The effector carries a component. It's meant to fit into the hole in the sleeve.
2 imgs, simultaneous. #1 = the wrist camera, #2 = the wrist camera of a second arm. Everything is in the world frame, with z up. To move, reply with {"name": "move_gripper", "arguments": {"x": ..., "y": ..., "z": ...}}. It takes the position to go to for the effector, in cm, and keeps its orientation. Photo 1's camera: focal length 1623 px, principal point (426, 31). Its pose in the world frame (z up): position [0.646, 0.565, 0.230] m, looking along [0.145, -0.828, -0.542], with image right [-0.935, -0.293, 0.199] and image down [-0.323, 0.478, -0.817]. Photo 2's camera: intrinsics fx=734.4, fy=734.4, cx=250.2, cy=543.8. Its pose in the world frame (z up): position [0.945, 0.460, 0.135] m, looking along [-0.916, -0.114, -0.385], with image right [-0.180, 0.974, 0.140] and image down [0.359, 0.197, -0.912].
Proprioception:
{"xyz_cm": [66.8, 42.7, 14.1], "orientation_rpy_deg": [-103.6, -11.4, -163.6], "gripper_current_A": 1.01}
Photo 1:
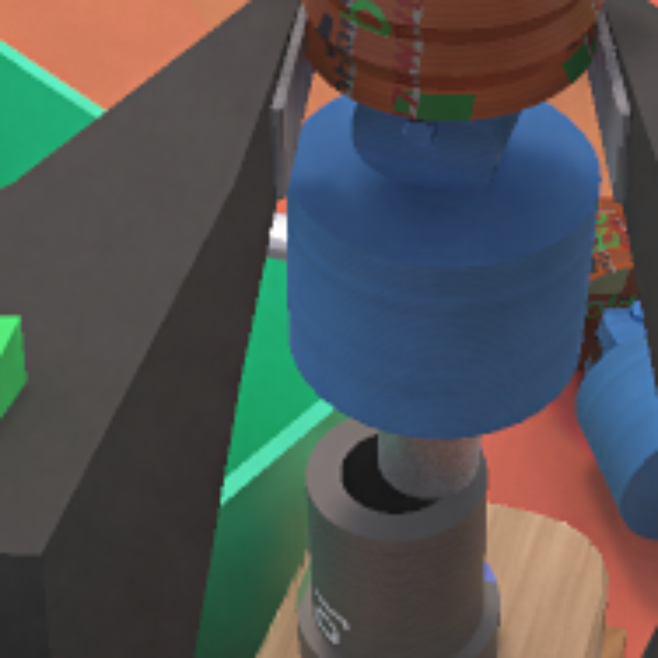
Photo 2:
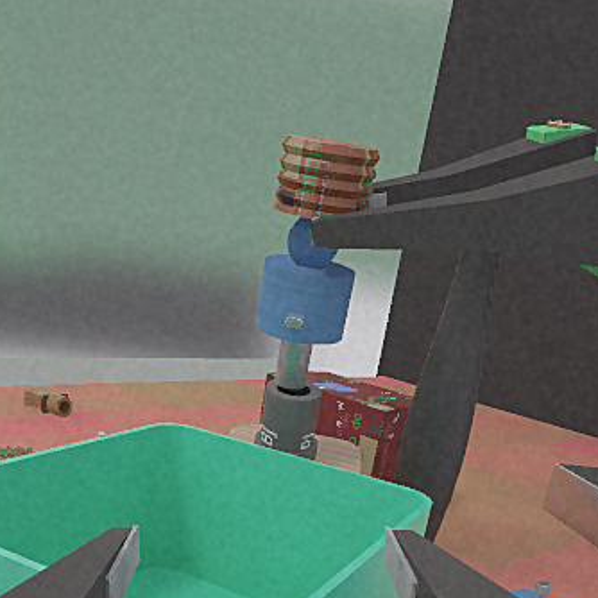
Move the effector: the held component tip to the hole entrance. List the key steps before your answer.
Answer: Now at [66.8, 42.7, 14.1]
Move by [0.3, 0.2, -0.1]
x: 66.8 + 0.3 = 67.1
y: 42.7 + 0.2 = 42.9
z: 14.1 - 0.1 = 14.0
=> {"name": "move_gripper", "arguments": {"x": 67.1, "y": 42.9, "z": 14.0}}
